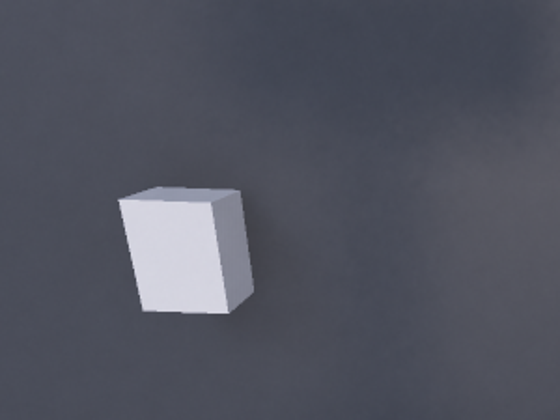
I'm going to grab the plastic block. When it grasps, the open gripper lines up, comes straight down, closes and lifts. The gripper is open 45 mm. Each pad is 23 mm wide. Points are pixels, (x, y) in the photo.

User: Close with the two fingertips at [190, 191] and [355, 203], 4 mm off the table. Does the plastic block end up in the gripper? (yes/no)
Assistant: no
